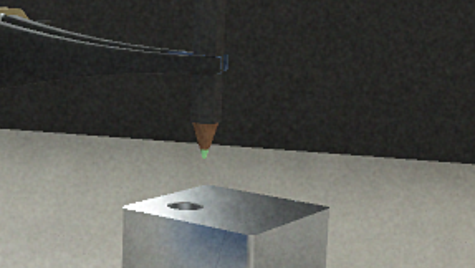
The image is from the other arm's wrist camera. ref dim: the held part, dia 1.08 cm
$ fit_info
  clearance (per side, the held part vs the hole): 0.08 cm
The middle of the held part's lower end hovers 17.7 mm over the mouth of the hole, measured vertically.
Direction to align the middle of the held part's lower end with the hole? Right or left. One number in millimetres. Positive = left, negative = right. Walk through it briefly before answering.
Leading end at [204, 158], hole at [185, 205]
Gap along the axis ≈ 17.7 mm
Pushed straight in, it lands at [202, 207]
Its miss has a component of 17.0 px right
Scale that way ≈ 2.8 px/mm
Offset = 17.0 / 2.8 = 6.1 mm
Answer: 6.1
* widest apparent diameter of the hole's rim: 35 px
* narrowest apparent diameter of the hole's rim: 8 px
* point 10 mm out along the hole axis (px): [186, 178]
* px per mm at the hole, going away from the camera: 0.6
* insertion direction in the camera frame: [-0.02, 0.99, 0.15]
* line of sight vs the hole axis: 77 degrees
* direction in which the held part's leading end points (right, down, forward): [-0.02, 0.99, 0.16]
